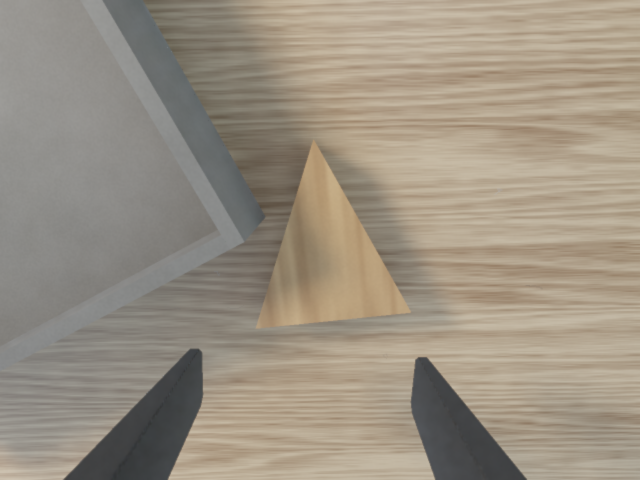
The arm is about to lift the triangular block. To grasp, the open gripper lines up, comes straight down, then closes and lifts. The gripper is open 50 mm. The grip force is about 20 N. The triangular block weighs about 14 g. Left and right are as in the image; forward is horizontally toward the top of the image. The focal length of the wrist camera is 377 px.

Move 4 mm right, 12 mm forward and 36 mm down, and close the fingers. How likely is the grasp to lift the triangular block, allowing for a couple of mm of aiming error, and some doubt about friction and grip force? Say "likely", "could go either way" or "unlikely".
could go either way

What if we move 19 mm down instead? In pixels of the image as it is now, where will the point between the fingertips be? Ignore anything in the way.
(309, 340)

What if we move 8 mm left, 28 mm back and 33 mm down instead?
(288, 396)
